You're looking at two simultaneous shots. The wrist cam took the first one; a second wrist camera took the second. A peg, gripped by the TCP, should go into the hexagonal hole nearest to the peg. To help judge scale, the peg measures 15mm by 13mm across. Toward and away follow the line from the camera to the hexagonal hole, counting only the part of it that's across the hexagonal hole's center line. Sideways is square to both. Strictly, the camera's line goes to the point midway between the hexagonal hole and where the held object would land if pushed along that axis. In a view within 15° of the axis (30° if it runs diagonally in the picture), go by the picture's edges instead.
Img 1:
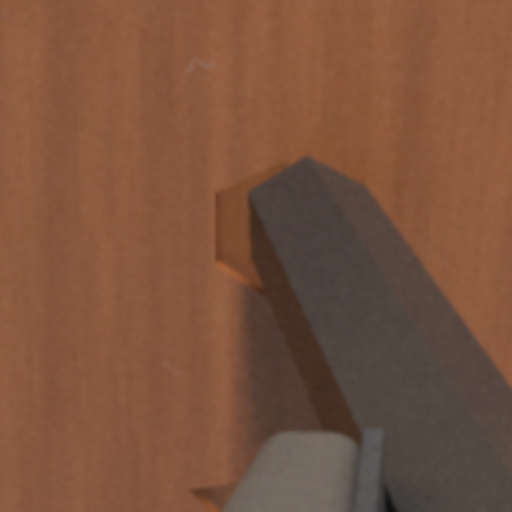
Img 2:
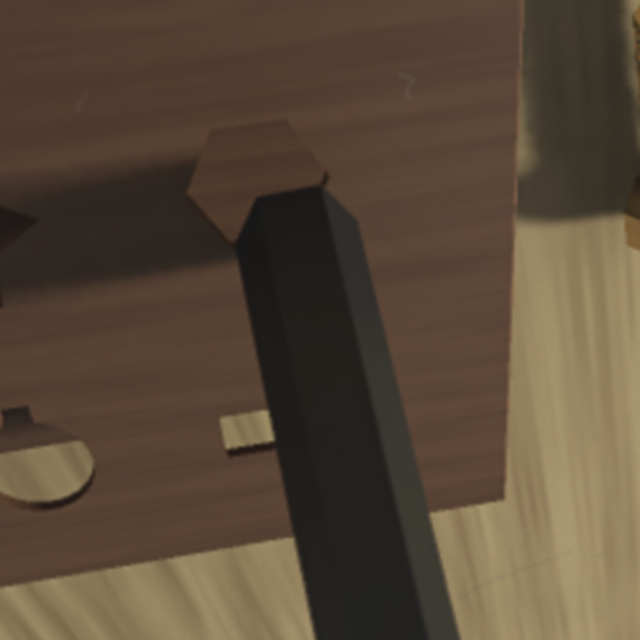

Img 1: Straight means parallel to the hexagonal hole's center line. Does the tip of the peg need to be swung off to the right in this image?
Yes.
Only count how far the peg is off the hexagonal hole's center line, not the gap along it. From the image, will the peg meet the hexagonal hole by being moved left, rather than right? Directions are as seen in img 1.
Yes
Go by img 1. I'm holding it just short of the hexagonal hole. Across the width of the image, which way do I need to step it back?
To the left.
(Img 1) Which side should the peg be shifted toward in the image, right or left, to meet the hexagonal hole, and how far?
Left, 2.2 mm
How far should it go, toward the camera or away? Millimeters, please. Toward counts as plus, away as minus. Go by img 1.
-4.2 mm
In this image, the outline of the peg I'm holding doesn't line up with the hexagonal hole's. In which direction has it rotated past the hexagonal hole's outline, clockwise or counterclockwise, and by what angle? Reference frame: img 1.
Counterclockwise, 3°.
